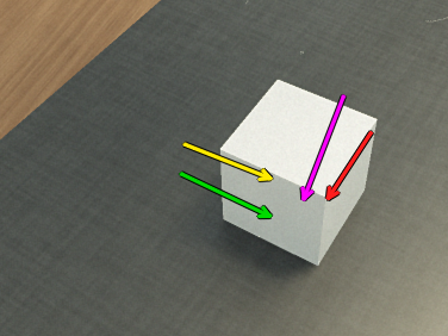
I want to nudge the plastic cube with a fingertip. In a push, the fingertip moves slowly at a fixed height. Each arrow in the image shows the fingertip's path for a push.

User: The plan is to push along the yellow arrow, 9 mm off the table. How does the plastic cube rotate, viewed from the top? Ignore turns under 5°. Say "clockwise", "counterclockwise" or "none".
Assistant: none
